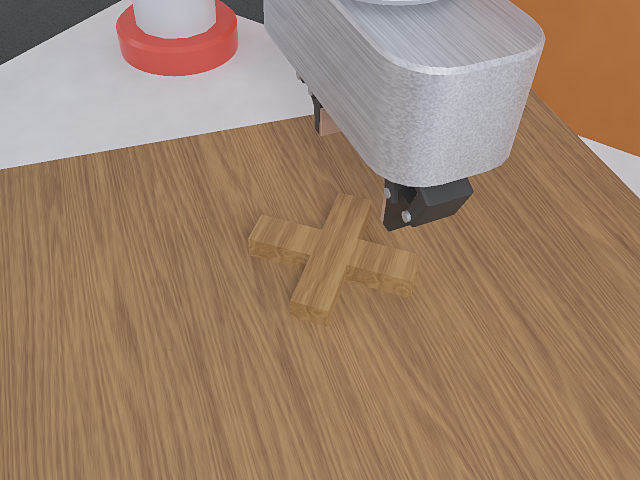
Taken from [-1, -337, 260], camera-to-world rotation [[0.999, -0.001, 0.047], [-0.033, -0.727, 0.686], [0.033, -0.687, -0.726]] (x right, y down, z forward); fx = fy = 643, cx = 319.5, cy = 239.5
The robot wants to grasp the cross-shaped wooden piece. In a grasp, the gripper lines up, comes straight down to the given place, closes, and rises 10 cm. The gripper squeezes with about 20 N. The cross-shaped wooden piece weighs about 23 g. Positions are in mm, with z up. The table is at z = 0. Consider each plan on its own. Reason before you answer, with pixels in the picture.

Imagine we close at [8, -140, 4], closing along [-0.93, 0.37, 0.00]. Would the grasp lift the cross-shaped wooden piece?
Open fingertips: [247, 287] and [367, 324]
Their height above the table: 4 mm
Way in: clear.
The fingers overlap it by 9 mm from their tips.
Width at the pads: 19 mm
Once gripped, the pads press on it head-on.
Weight: about 23 g
Center of mass: [333, 254], 36 mm horizontally from the middle of where it's gripped
The pads can hold that.
Answer: Yes

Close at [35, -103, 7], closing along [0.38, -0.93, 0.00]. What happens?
Open fingertips: [331, 208] and [384, 289]
Their height above the table: 7 mm
Way in: a finger hits the cross-shaped wooden piece at [400, 277].
Answer: A finger hits the cross-shaped wooden piece on the way in.
